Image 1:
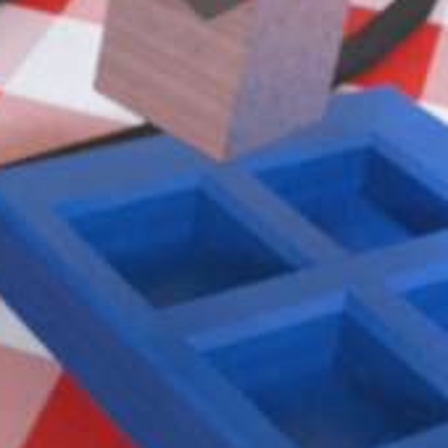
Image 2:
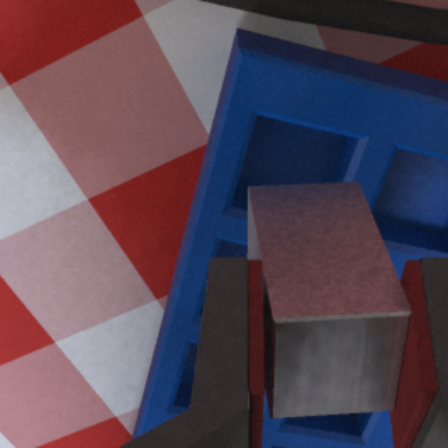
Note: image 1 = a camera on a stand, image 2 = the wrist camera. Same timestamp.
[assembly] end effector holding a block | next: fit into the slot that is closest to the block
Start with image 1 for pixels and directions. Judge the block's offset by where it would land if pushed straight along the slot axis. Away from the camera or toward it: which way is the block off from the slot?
toward

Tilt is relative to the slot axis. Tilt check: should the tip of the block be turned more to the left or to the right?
right

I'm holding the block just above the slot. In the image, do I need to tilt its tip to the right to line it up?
Yes

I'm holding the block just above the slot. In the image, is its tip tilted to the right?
No

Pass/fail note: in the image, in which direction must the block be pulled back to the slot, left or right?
Left

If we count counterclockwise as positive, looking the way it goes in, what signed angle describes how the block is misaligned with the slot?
15°

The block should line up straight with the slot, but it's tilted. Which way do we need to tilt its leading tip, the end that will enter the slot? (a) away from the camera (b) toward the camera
a

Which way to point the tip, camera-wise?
Away from the camera.
